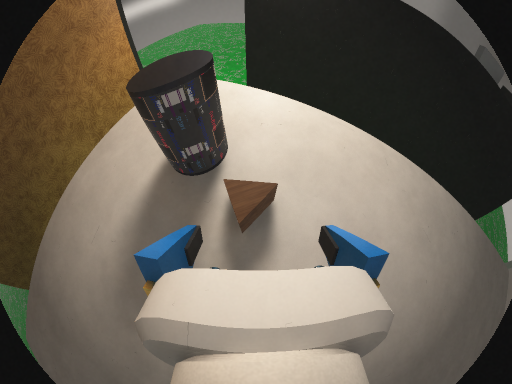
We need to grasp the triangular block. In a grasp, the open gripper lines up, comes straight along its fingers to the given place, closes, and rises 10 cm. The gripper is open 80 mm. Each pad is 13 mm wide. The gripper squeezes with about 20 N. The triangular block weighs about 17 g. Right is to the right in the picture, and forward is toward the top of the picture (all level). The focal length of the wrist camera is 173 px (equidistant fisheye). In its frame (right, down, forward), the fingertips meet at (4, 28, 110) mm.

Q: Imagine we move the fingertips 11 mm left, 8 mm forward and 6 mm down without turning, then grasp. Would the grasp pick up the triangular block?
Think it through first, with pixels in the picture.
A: Open fingertips: (191, 223) and (301, 224)
Their height above the table: 38 mm
Way in: clear.
Between the pads: nothing. They close 4 mm short of it.
Answer: No.
